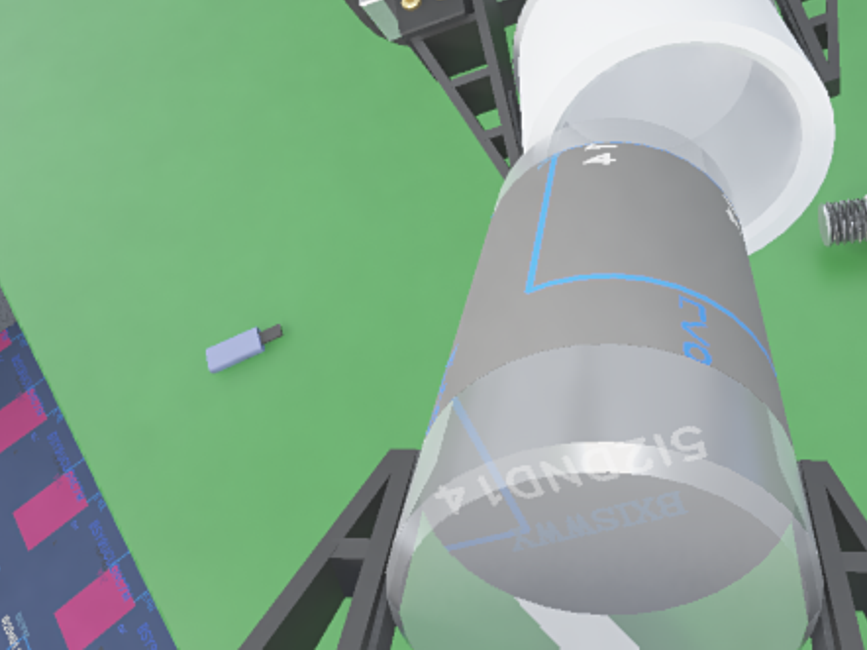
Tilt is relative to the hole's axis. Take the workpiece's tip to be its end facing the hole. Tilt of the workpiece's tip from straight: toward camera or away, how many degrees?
Away, 11.3°
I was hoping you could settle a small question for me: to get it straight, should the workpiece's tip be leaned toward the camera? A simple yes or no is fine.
Yes
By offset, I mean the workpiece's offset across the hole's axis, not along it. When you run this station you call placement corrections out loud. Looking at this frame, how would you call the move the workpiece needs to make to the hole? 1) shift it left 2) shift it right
2
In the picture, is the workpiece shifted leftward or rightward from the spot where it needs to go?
It's shifted leftward.
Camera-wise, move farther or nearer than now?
Nearer
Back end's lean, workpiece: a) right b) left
b
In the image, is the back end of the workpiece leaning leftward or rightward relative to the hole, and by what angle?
Leftward, 5.6°
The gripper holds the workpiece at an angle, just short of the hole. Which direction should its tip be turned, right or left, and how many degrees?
Left, 5.6 degrees
